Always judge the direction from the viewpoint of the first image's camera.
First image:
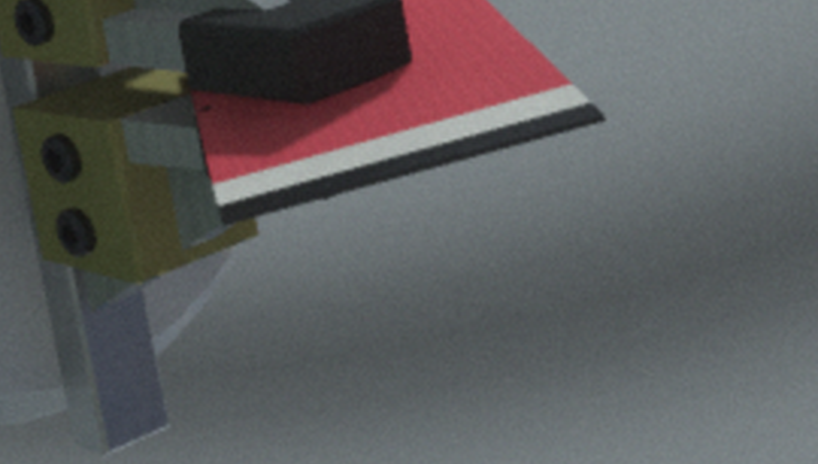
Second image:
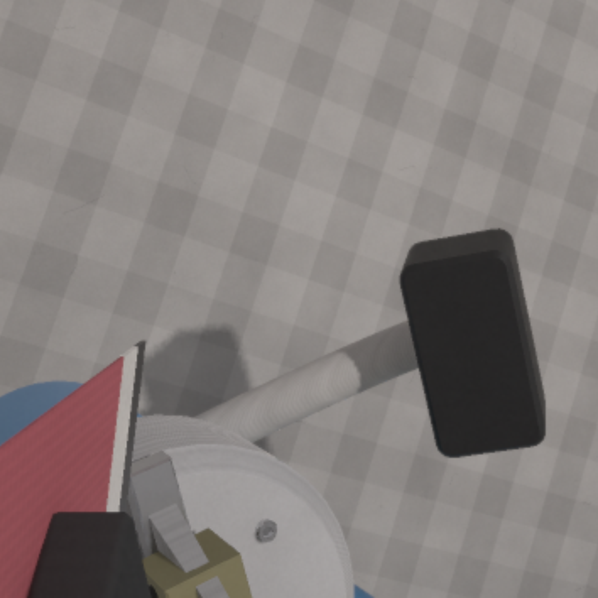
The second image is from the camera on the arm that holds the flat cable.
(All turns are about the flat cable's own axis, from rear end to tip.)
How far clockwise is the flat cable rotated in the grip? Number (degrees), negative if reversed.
-7
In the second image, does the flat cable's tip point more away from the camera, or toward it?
Away
